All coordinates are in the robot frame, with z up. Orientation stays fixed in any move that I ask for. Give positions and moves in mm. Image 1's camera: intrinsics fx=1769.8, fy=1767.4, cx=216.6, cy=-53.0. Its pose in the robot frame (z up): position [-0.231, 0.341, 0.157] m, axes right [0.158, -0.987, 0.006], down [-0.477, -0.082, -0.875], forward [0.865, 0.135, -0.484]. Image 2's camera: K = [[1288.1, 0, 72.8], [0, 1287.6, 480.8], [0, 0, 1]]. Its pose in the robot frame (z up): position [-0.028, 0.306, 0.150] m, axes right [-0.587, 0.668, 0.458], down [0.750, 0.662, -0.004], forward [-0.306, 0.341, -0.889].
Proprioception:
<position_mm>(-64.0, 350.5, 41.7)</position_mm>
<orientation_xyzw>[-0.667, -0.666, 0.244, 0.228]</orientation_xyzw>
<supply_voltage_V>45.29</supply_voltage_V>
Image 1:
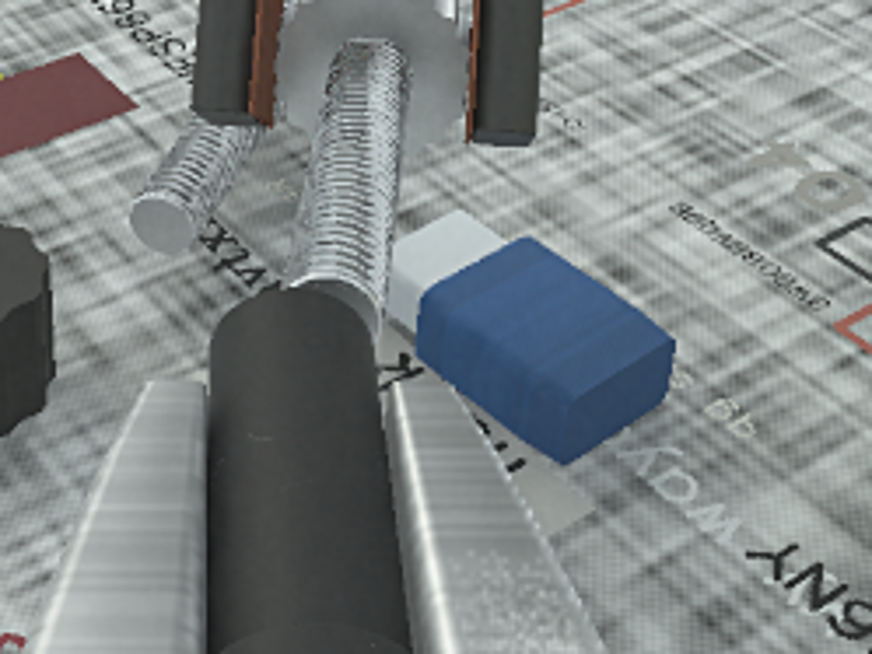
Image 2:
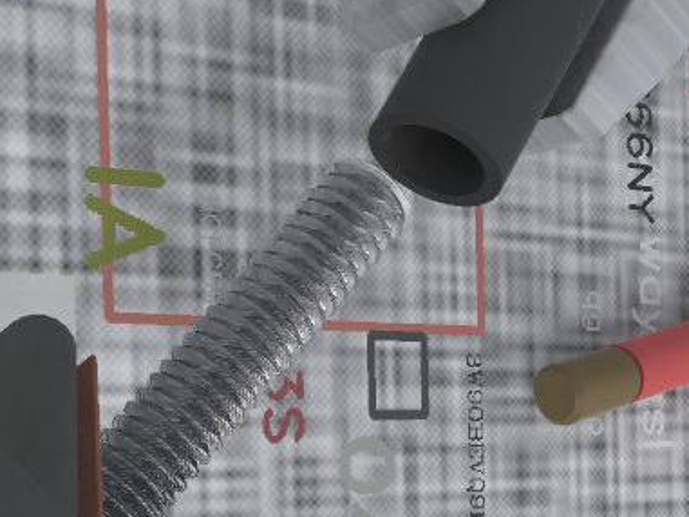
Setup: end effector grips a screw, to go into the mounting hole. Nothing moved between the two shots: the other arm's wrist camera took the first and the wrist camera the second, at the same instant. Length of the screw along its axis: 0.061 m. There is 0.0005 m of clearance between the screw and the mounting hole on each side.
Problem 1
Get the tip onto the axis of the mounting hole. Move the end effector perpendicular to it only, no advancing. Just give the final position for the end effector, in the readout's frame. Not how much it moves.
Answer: (-64.5, 354.2, 42.9)
